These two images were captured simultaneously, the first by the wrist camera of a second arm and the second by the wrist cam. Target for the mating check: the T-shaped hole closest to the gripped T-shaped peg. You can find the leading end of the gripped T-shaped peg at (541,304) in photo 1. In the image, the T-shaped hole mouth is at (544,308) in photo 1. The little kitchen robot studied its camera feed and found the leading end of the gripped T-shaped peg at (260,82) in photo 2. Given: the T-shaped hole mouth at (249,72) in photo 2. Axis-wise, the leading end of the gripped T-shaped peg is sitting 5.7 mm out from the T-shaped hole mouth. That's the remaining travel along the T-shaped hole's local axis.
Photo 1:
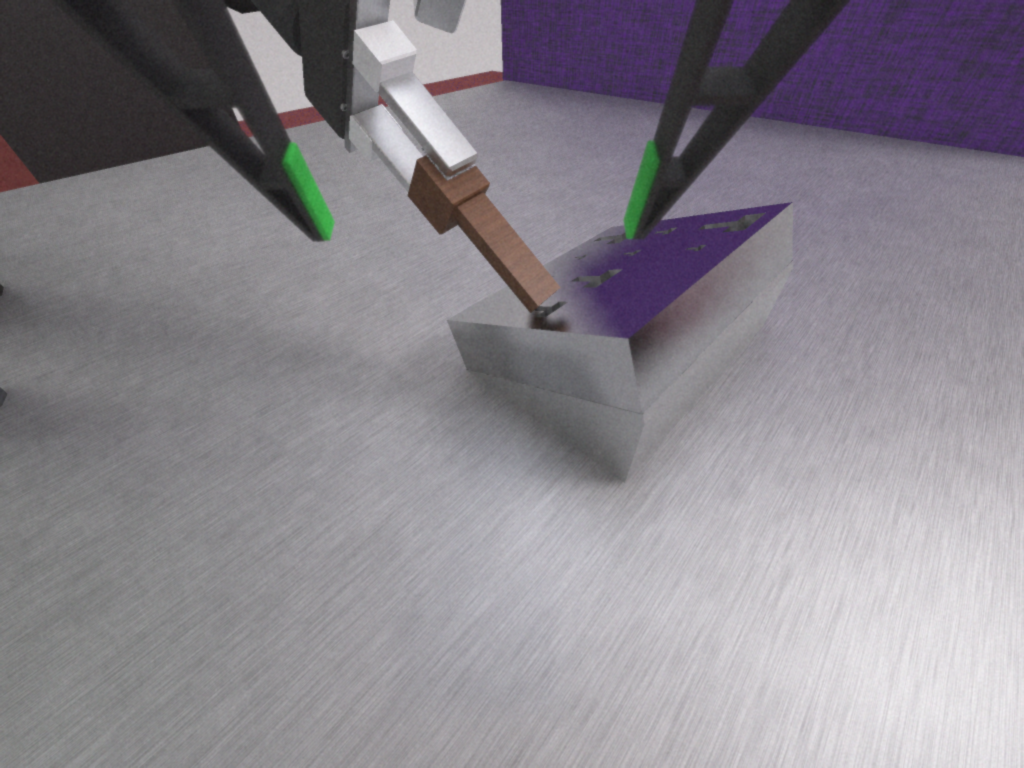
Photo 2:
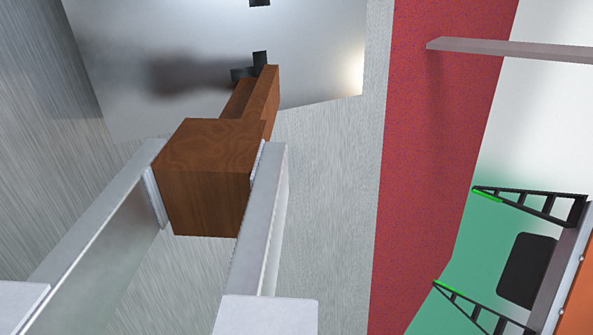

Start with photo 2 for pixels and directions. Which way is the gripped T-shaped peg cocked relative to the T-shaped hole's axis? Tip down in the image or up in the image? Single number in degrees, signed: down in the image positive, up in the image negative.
-7
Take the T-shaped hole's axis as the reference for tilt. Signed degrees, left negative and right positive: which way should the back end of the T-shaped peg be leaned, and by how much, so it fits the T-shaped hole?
+29°
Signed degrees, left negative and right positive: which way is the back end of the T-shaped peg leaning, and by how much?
-29°
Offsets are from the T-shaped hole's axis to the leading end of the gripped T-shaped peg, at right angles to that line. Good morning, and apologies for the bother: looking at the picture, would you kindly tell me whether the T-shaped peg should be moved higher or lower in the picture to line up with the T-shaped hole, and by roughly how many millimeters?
Higher, by 5.0 mm
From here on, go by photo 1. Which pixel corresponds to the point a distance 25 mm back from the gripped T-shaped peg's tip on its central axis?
(515,272)
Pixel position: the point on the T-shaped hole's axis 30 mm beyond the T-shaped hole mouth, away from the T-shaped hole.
(531,263)
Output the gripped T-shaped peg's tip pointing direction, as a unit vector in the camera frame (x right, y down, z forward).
[0.64, 0.76, 0.09]
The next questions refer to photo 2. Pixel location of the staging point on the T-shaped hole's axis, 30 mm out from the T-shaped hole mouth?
(268,85)
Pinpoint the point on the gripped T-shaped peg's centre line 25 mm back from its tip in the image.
(252,101)
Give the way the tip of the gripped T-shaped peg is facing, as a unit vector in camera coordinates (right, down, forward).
[0.07, -0.59, 0.81]
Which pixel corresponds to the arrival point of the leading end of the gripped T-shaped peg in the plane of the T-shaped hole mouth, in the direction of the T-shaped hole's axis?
(257,80)
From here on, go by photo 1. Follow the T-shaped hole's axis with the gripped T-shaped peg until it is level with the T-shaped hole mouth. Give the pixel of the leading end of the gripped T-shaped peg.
(543,312)
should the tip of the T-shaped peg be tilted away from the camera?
yes
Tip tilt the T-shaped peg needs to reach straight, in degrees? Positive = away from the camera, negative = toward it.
+19°
